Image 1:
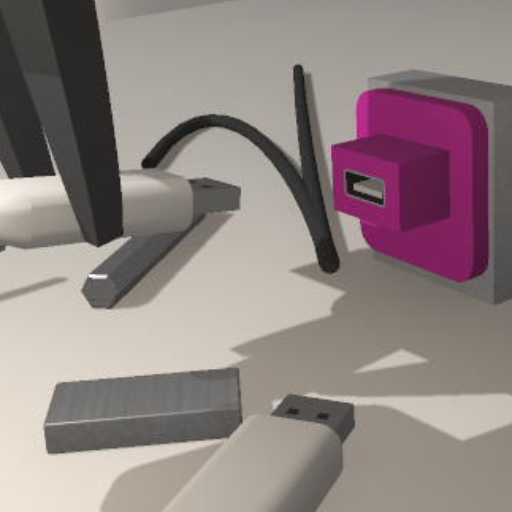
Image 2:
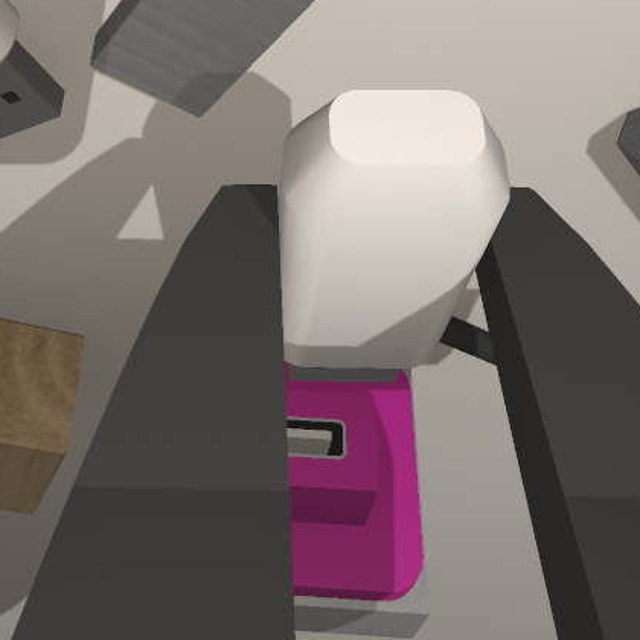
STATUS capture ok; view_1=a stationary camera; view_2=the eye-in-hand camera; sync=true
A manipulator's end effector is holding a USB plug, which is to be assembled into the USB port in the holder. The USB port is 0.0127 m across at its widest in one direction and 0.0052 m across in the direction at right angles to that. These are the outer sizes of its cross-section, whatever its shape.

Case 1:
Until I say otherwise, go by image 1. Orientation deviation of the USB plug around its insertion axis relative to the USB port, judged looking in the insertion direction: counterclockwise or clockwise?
counterclockwise
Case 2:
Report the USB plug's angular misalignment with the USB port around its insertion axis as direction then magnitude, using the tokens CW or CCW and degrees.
CCW 2
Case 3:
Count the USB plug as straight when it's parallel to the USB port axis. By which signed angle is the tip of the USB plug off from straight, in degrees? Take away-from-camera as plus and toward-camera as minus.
+5°
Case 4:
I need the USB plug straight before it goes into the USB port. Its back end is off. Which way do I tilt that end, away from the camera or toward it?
Away from the camera.
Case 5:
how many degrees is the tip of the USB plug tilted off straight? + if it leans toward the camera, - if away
-5°
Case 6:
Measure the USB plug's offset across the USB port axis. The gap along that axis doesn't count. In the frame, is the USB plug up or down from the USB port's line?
It's up from the line in the frame.
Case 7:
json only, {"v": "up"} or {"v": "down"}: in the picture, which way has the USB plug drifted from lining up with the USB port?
{"v": "up"}
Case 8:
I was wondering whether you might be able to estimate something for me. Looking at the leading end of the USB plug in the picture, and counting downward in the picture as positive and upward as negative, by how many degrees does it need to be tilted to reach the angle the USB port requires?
-7°
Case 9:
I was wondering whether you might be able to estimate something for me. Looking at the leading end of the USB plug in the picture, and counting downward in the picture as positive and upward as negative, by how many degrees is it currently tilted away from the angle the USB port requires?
+7°
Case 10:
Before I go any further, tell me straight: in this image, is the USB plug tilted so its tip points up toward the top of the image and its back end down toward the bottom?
No
